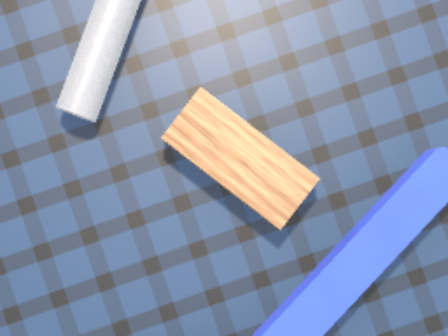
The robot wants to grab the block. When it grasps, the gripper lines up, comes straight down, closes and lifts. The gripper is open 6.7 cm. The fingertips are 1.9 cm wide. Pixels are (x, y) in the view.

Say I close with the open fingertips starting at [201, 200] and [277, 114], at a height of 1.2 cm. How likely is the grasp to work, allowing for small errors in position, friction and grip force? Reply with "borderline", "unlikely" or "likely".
likely
